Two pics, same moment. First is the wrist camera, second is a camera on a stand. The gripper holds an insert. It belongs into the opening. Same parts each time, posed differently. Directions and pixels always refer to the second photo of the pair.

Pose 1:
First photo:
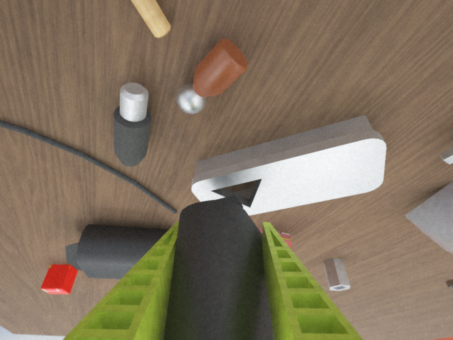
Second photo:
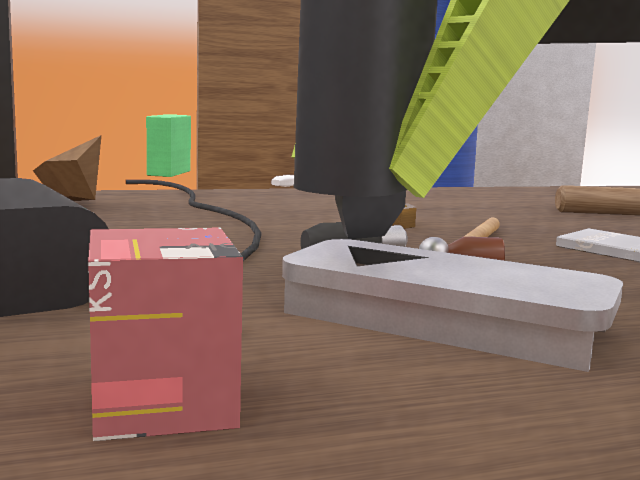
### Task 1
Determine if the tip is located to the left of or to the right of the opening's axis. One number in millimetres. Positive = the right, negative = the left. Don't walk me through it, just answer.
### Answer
-6.5
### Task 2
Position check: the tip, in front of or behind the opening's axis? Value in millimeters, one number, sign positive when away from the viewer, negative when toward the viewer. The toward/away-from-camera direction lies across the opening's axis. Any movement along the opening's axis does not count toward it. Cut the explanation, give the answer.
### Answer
5.5
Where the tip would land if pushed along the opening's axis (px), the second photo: (358, 251)

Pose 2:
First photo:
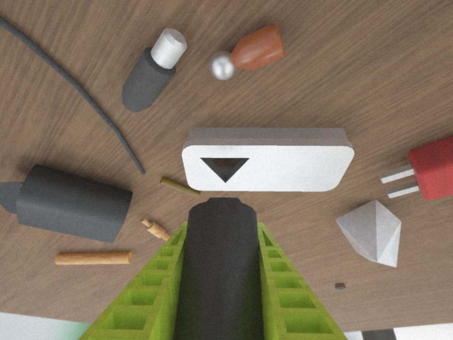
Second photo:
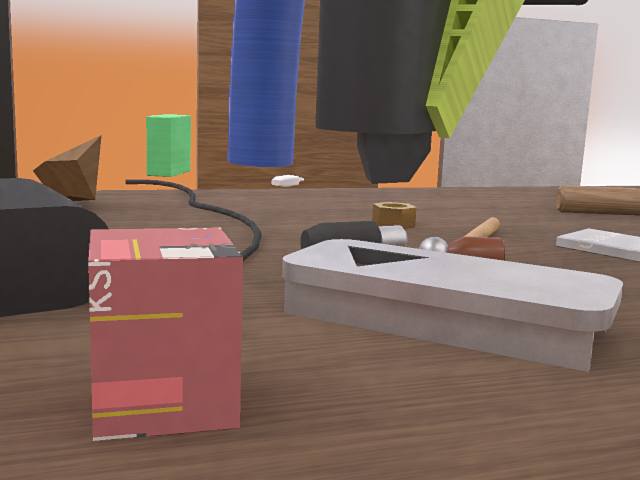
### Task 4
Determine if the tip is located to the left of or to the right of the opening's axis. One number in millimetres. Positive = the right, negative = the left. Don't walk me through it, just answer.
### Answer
0.0
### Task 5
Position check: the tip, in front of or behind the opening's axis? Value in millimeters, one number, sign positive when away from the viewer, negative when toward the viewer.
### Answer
0.0
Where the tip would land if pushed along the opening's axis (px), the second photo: (378, 256)

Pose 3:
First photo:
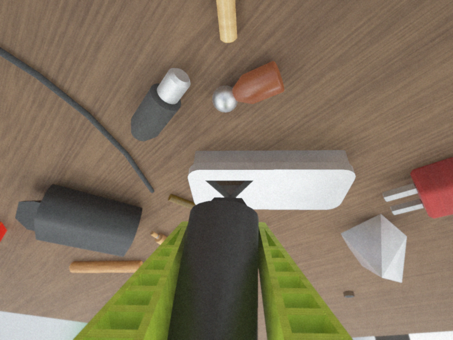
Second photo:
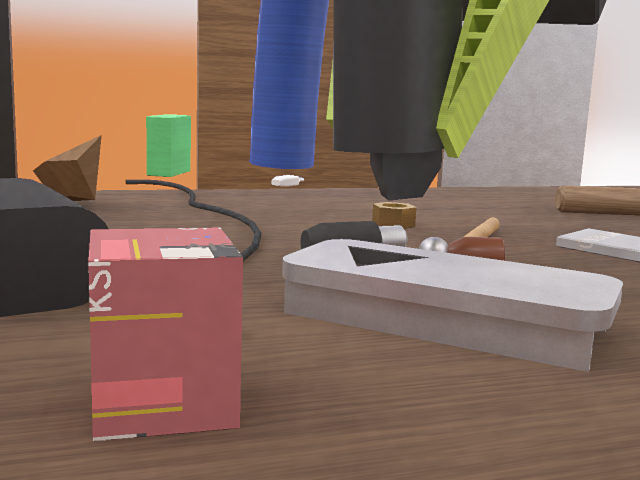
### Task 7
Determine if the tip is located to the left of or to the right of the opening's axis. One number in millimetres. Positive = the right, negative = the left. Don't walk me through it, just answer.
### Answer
5.0
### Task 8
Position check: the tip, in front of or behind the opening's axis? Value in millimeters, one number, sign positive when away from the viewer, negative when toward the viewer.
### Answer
11.8
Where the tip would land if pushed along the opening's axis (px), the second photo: (394, 249)

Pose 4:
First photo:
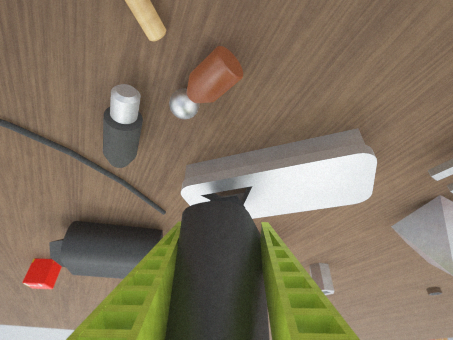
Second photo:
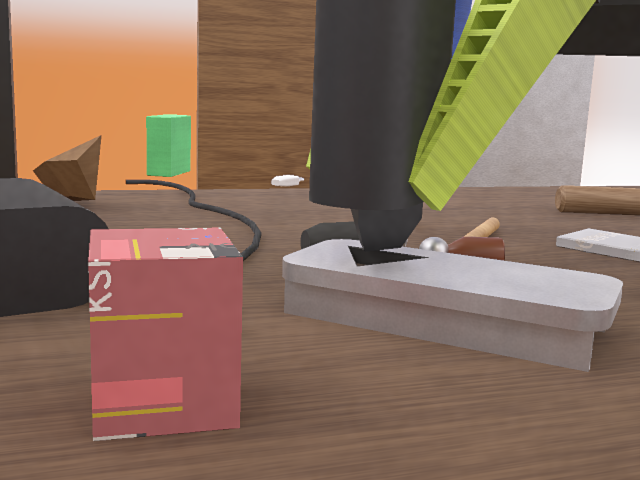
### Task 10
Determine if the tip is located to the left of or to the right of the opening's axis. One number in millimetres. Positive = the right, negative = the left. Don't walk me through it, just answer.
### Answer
-1.1
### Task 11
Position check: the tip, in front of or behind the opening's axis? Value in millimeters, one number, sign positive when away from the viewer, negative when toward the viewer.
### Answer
2.4
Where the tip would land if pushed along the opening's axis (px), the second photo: (374, 254)

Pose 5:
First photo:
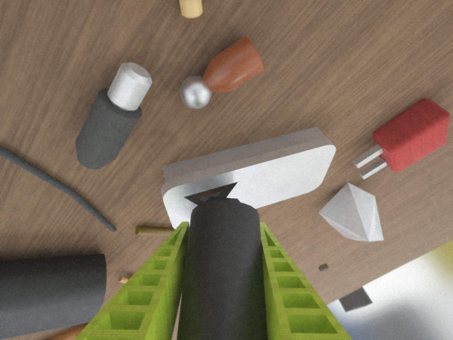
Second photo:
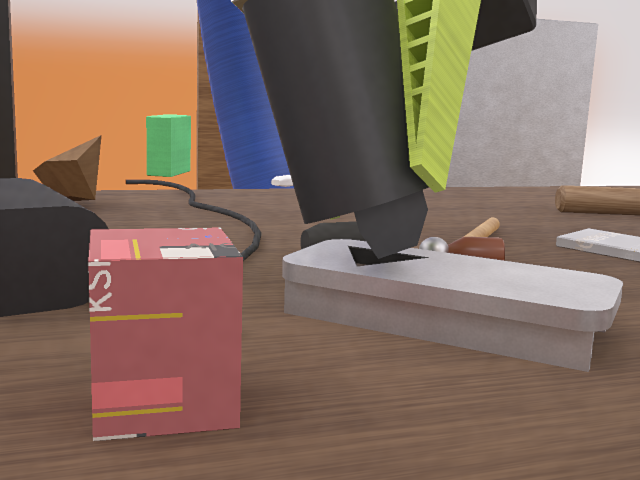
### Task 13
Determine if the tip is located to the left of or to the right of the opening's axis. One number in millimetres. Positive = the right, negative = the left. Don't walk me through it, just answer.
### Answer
4.0
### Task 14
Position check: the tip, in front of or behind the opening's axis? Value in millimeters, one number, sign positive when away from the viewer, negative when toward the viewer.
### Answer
-4.1
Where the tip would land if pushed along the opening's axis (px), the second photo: (390, 259)

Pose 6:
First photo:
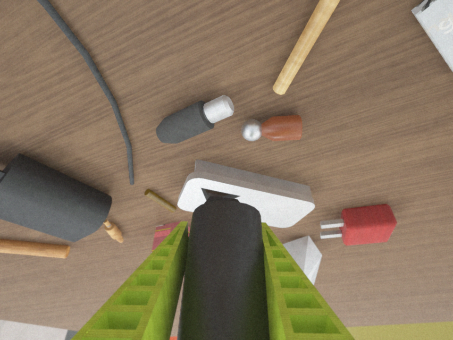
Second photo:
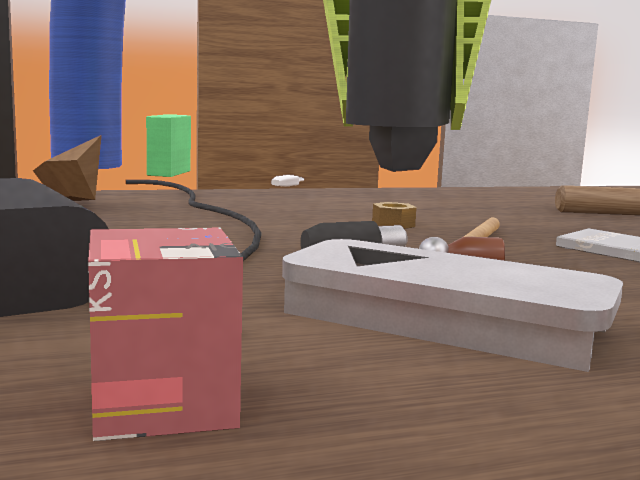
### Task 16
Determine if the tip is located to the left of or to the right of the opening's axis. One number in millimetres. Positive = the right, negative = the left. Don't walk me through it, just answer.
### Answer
4.8
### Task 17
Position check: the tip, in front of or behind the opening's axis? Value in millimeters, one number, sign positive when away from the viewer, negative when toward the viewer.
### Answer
34.6
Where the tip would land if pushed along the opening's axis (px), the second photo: (393, 235)
